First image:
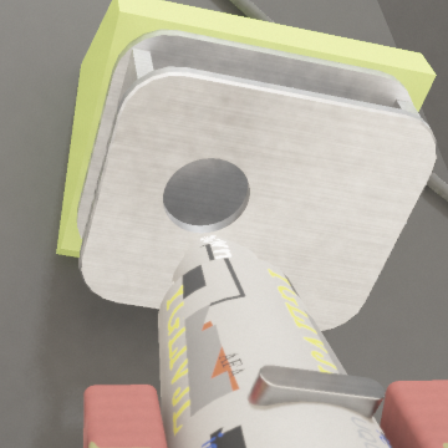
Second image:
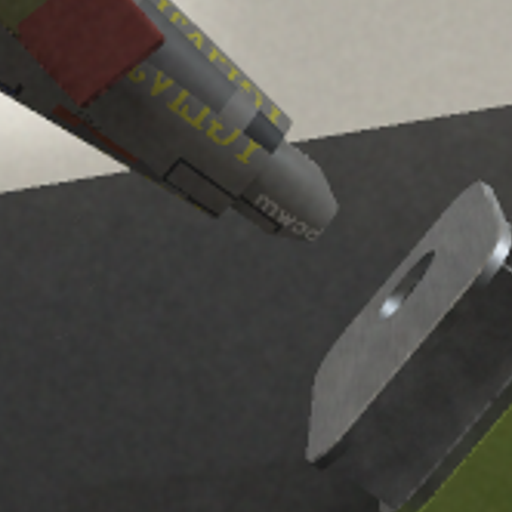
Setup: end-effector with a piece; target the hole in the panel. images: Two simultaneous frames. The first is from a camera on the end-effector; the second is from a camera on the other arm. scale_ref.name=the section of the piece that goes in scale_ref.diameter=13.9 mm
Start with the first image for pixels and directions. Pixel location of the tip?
[209, 256]
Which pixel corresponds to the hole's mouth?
[206, 196]
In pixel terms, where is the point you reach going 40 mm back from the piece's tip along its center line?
[265, 440]
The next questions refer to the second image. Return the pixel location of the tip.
[323, 224]
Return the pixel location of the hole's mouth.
[406, 285]
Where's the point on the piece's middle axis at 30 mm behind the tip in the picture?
[171, 106]
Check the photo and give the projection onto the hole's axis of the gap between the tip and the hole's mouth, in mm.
17 mm
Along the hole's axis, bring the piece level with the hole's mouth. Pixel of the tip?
[403, 286]
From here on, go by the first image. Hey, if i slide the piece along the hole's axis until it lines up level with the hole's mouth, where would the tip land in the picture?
[196, 198]
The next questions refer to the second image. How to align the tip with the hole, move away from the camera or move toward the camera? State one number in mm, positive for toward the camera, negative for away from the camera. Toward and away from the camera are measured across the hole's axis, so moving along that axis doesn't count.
2
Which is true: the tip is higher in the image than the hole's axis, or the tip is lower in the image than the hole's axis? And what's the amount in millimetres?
0 mm
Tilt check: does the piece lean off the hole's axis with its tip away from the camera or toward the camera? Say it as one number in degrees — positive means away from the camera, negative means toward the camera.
3
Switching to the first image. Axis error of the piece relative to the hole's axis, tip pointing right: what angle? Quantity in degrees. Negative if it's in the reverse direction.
-2
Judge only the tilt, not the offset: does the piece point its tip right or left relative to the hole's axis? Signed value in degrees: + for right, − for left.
-2
